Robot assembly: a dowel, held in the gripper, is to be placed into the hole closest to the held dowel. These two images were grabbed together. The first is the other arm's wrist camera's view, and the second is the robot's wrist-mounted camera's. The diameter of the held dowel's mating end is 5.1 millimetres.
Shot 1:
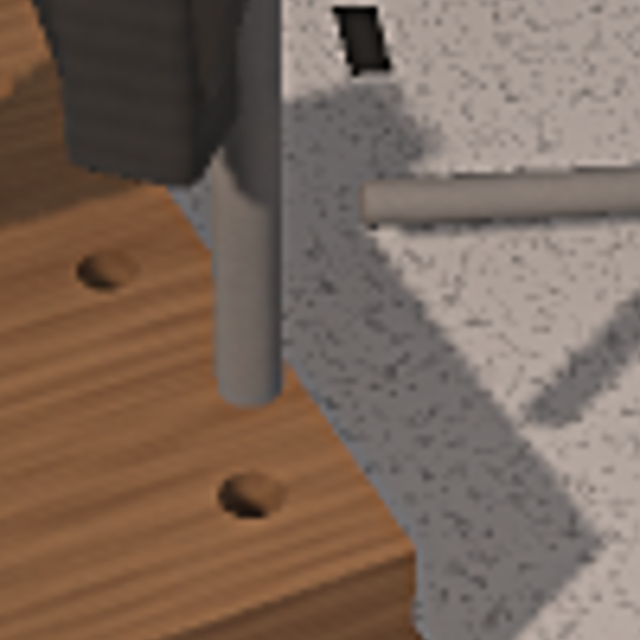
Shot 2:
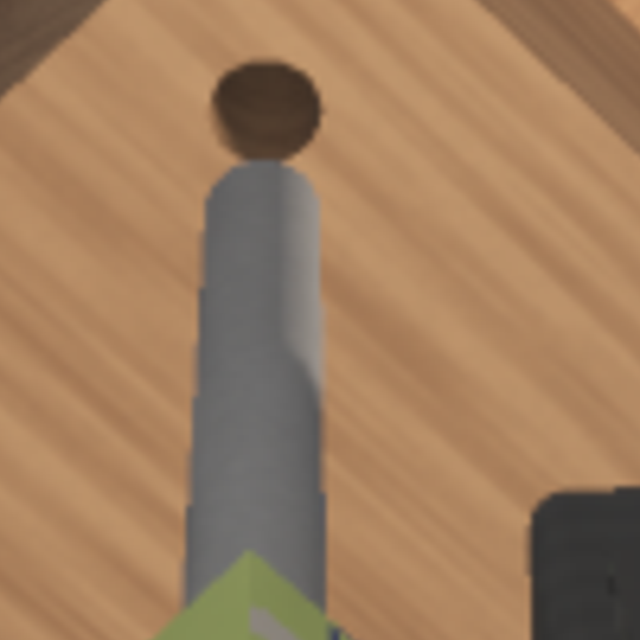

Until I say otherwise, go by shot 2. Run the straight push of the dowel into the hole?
Yes. It's lined up and straight, so guide it straight in.
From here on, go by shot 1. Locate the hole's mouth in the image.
(251, 495)
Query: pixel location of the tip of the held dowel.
(249, 391)
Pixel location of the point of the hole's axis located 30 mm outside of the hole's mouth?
(245, 191)
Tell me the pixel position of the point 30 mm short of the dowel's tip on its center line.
(243, 57)
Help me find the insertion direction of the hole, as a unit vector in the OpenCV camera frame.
[-0.01, 0.68, 0.73]
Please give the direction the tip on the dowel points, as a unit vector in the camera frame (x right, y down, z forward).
[-0.01, 0.68, 0.73]
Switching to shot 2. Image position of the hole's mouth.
(265, 111)
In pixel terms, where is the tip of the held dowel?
(262, 206)
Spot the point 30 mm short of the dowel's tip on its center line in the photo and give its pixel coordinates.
(255, 541)
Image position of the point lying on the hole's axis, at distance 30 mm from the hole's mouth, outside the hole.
(259, 402)
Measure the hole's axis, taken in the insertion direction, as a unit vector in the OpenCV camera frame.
[-0.11, -0.28, 0.95]
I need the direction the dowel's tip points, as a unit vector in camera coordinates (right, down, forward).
[-0.11, -0.28, 0.95]
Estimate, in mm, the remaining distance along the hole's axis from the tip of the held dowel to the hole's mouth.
11.1 mm
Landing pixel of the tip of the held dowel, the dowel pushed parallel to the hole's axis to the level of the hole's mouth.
(264, 111)
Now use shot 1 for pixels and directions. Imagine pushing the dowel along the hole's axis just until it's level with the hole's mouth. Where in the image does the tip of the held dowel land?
(251, 494)
